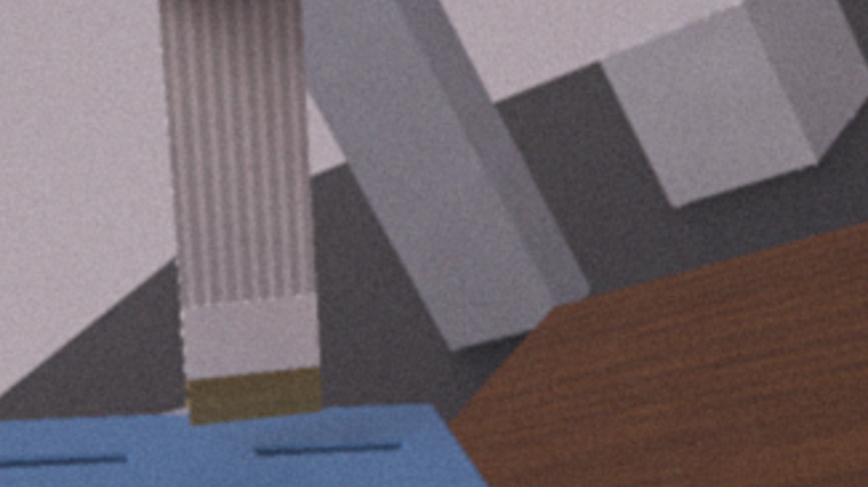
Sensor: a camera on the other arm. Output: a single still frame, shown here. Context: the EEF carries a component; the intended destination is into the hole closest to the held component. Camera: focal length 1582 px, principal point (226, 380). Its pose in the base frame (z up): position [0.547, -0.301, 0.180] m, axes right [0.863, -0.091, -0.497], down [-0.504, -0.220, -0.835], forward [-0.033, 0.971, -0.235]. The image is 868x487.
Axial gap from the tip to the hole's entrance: 2.4 mm
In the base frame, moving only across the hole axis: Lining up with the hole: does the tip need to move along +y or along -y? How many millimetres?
0.8 mm -y
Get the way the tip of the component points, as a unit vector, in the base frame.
[-0.43, 0.07, -0.90]
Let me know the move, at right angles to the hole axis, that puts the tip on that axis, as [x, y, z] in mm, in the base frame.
[5.3, -0.8, -3.2]
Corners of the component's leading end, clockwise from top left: (190, 425), (320, 410), (321, 412), (190, 426)
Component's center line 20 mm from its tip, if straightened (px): (260, 179)
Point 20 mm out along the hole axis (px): (339, 211)
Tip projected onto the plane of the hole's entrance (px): (255, 445)
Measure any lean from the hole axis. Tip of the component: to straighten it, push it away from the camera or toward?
Away
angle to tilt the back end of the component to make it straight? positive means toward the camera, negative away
+3°
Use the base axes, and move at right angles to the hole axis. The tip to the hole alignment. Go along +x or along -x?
+x
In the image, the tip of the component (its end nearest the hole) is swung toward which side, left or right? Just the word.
right
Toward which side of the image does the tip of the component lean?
Right
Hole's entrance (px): (331, 447)
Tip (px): (256, 418)
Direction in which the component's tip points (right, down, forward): [0.06, 0.95, 0.29]
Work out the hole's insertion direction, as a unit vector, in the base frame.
[-0.49, 0.14, -0.86]
